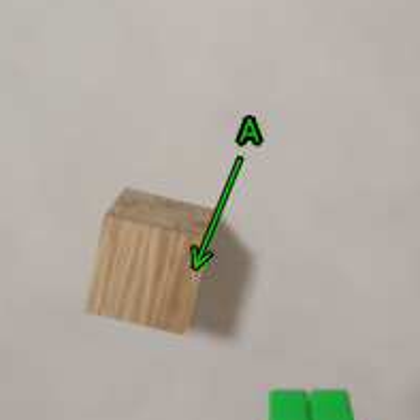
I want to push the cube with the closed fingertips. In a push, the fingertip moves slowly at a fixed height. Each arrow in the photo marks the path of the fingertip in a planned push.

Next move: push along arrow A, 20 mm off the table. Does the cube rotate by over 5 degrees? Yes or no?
Yes
